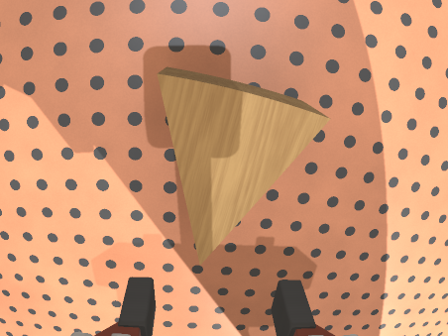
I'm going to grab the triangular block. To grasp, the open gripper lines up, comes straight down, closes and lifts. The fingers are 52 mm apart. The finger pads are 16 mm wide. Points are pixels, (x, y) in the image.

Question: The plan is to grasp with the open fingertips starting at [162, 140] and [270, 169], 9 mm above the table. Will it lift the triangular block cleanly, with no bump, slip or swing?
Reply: Yes.
